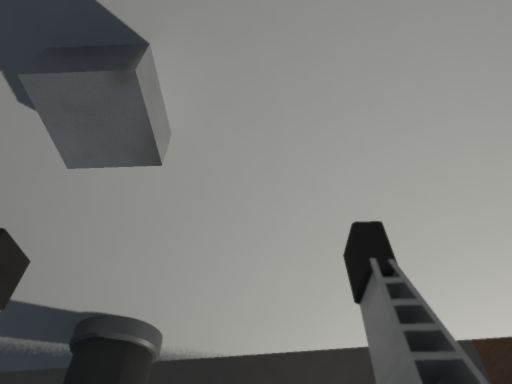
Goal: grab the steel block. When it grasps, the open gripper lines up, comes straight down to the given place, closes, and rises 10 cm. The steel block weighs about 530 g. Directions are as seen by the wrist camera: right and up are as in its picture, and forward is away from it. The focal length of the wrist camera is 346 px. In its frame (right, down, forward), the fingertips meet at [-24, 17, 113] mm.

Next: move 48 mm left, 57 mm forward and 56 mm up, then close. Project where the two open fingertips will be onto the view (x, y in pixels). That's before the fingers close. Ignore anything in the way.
[0, 112] and [217, 109]

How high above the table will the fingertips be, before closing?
13 mm

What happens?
It's held firmly, and lifts cleanly.

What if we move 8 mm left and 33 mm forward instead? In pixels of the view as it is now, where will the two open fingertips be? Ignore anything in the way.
[55, 233] and [308, 228]

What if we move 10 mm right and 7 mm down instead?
[48, 265] and [376, 260]

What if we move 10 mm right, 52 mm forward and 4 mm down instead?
[113, 237] and [338, 233]

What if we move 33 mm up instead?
[19, 144] and [346, 138]
